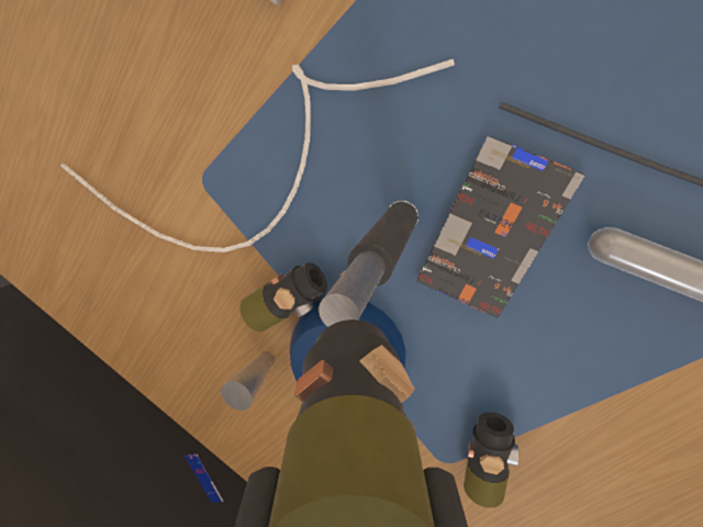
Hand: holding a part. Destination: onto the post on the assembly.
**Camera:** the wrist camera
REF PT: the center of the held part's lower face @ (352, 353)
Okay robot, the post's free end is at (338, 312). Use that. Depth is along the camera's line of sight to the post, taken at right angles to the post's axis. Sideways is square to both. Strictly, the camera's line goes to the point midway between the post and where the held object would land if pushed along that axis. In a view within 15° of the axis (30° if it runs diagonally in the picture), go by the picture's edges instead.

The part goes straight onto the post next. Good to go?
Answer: Not yet. Swing the part's tail end 14° to the left and 7° further from the camera, pivoting on its leading end. Shift the part 1.12 cm to the left and 0.26 cm nearer to the camera. Then push it straight on.
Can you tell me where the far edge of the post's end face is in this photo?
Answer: (330, 328)
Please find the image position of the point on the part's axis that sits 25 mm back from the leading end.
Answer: (351, 404)
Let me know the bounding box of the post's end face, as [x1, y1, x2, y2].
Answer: [319, 293, 358, 331]
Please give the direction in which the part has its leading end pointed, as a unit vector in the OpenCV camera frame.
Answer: [0.00, -0.33, 0.94]
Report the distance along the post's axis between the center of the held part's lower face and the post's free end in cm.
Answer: 1.34 cm
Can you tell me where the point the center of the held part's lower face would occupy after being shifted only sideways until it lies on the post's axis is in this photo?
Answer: (326, 330)
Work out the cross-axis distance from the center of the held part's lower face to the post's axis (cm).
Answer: 1.15
